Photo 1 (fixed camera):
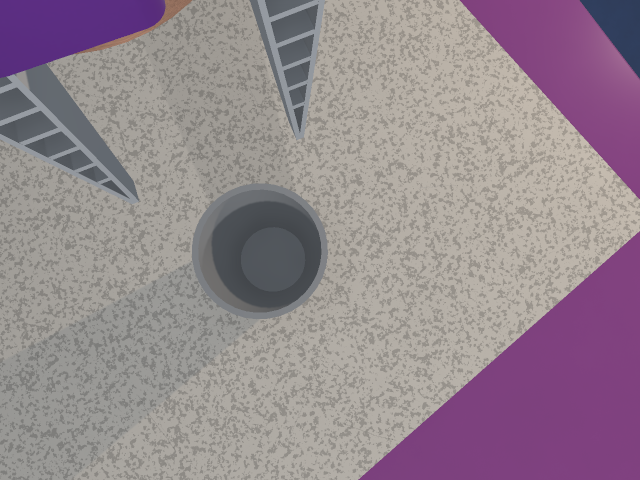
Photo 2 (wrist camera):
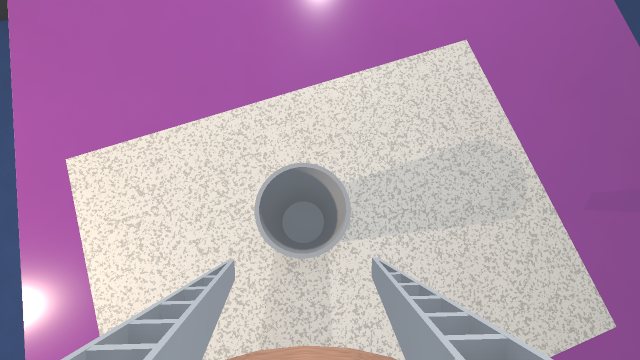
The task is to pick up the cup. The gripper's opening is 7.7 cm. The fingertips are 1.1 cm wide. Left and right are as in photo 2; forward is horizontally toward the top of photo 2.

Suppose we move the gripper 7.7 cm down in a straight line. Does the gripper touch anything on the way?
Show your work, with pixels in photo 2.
Path of the gripper's tip: (304, 268) to (304, 264)
Height above the table: 15.8 cm to 8.1 cm
Nothing is in the way.
Answer: No.
